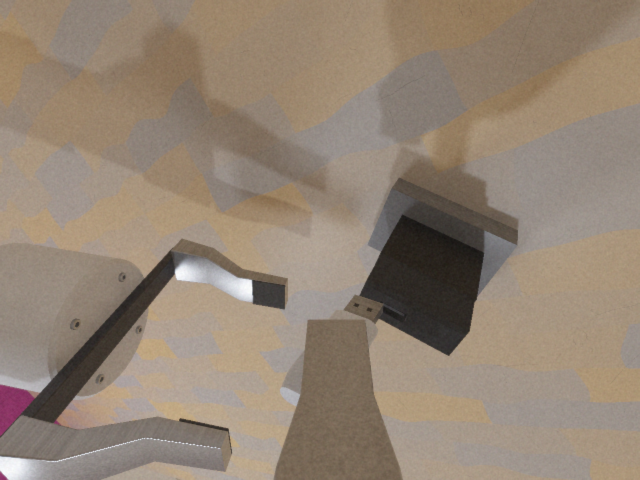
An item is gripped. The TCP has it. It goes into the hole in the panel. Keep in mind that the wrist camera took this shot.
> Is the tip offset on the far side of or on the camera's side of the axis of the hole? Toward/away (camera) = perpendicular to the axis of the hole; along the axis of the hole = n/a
camera's side
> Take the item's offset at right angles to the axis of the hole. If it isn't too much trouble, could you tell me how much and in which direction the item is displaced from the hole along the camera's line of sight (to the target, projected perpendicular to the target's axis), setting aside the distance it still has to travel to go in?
8 mm toward the camera
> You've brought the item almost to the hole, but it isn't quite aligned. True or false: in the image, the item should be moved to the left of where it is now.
False
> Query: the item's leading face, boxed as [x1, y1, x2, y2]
[354, 293, 383, 312]
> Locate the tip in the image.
(368, 303)
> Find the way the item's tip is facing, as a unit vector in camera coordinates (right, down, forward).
[0.50, -0.46, 0.73]
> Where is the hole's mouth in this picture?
(391, 312)
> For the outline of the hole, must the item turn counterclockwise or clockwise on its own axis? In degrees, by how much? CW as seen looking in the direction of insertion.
18° clockwise
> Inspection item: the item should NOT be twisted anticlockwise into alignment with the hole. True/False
True
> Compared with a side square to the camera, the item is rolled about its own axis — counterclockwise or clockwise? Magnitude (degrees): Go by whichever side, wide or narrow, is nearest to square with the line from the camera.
23° counterclockwise
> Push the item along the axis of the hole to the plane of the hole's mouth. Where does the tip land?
(376, 288)
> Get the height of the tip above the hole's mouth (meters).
0.010
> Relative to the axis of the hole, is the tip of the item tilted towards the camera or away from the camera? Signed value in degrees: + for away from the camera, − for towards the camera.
0
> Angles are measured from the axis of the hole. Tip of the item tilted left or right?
Right
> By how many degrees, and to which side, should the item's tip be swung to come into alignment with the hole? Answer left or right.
5 degrees, left
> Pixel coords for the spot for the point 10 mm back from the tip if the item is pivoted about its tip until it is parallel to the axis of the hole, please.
(359, 320)
